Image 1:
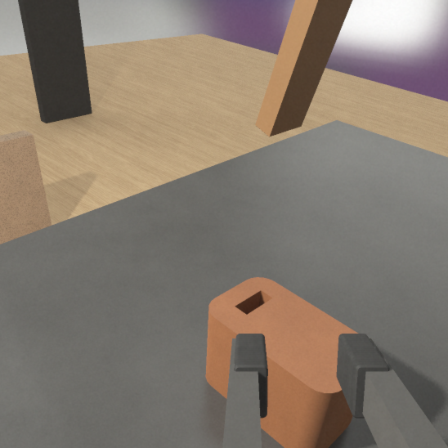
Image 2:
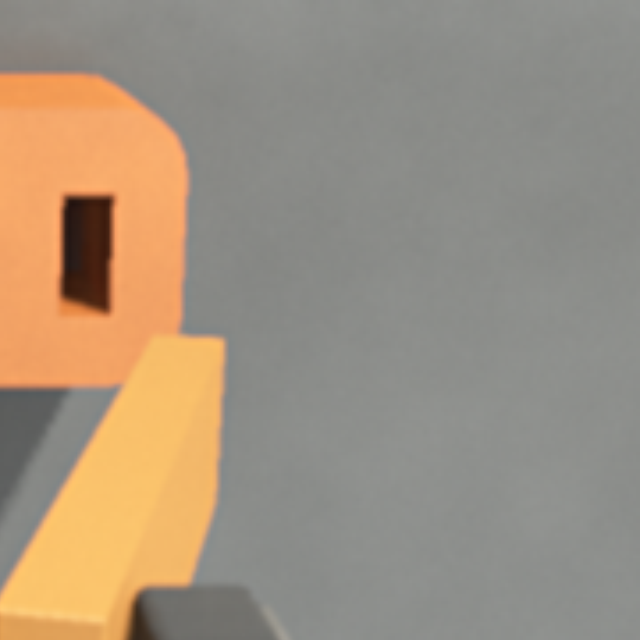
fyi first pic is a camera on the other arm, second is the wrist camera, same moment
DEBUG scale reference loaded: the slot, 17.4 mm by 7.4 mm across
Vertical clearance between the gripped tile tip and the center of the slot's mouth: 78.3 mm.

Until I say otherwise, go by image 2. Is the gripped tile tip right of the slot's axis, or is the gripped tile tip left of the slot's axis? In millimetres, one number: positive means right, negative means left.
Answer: 0.1

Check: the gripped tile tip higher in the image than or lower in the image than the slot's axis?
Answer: Lower

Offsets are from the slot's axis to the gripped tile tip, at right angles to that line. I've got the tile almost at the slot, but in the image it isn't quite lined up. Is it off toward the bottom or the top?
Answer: bottom

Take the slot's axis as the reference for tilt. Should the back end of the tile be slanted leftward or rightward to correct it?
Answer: It should be slanted rightward.

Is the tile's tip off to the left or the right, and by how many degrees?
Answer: The right, 16°
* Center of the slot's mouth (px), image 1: [254, 302]
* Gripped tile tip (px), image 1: [278, 126]
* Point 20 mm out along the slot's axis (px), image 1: [258, 265]
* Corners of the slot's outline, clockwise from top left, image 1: [234, 306], [260, 290], [272, 298], [246, 314]
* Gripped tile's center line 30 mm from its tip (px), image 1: [311, 36]
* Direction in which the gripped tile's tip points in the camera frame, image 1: [-0.27, 0.61, 0.75]
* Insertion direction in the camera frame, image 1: [-0.09, 0.78, 0.63]
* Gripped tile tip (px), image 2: [185, 418]
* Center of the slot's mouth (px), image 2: [86, 255]
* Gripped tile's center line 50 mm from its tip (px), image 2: [116, 577]
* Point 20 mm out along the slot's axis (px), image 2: [106, 285]
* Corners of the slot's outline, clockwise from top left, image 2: [61, 194], [115, 193], [111, 316], [58, 316]
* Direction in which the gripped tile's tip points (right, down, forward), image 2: [0.28, -0.25, 0.93]
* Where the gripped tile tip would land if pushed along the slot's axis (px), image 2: [86, 265]
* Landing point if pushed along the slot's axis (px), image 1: [256, 300]
